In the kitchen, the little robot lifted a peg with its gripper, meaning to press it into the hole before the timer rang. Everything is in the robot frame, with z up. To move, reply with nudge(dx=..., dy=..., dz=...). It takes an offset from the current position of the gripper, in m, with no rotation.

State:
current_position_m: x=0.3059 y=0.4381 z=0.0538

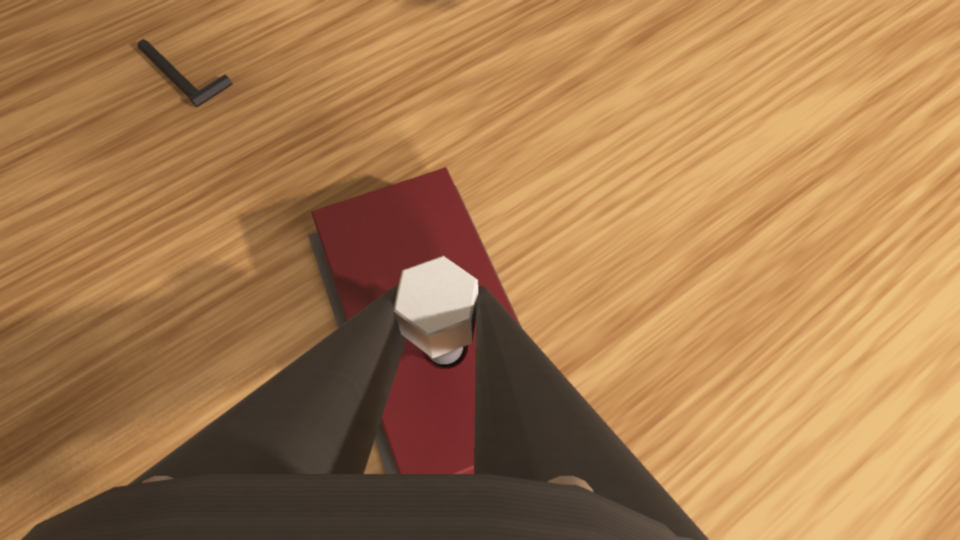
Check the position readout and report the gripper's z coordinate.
0.0538
